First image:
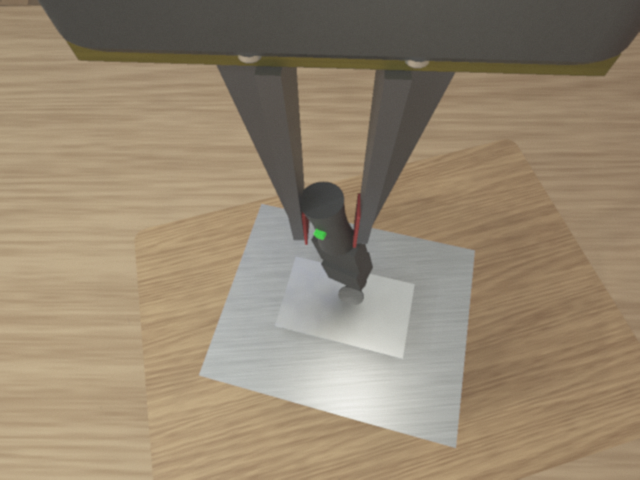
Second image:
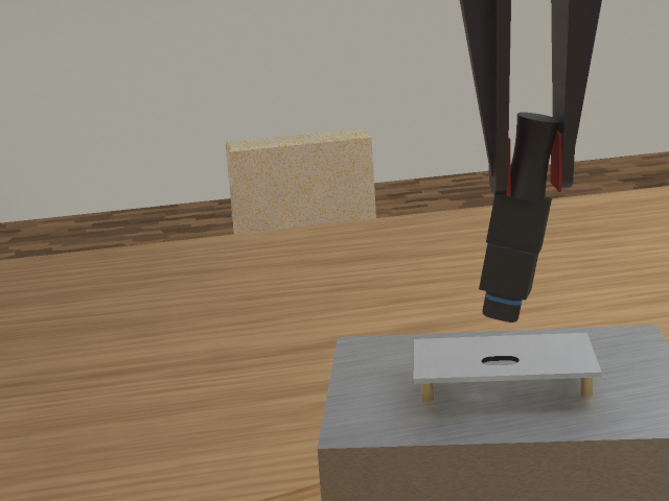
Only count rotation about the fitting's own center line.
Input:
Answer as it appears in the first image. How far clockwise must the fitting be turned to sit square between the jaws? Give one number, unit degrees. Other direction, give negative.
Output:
-25
